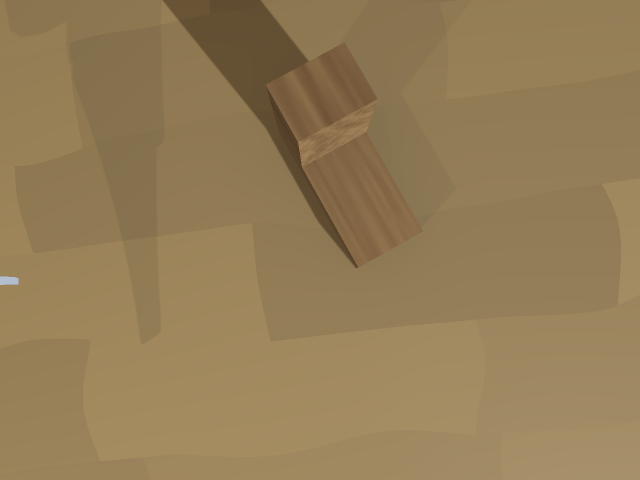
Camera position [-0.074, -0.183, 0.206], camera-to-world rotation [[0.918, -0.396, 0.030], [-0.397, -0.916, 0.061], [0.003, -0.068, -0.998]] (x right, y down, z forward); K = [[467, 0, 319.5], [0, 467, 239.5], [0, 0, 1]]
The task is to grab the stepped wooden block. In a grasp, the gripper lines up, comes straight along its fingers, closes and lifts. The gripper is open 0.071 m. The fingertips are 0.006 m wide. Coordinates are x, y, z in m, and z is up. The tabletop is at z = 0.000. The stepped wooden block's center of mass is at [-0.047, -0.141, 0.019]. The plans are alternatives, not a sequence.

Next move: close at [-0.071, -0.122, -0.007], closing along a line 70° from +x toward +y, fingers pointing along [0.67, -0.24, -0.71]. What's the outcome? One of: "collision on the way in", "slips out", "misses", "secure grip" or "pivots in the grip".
collision on the way in

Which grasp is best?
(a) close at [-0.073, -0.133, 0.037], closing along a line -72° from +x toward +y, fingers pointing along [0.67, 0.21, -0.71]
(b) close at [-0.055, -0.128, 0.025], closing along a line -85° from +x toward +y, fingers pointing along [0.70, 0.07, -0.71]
(b)

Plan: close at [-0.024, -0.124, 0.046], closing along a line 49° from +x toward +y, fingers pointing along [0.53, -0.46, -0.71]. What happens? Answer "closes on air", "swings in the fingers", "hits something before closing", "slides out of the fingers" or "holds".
slides out of the fingers

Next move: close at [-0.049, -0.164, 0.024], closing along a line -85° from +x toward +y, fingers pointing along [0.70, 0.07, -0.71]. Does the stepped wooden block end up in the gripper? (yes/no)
no

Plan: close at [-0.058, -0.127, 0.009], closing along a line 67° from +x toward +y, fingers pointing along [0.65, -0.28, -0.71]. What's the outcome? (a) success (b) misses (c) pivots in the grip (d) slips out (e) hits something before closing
d

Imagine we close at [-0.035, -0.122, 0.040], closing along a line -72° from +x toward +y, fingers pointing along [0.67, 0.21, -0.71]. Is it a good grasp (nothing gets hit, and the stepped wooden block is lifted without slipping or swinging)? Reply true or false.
true

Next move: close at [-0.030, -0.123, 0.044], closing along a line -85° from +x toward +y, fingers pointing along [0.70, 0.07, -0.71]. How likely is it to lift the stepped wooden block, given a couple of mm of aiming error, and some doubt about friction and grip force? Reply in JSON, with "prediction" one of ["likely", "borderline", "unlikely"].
{"prediction": "likely"}

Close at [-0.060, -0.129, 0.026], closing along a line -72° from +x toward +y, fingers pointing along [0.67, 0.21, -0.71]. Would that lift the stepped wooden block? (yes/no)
yes

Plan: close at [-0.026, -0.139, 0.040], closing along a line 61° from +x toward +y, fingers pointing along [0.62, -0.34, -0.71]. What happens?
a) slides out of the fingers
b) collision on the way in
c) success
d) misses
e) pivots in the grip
a

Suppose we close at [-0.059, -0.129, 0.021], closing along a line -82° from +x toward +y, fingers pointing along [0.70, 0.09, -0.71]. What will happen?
It's held firmly, and lifts cleanly.

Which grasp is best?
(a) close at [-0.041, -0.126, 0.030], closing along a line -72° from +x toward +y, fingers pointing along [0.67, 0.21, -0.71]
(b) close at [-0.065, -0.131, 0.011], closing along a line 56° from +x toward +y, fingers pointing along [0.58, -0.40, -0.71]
(a)
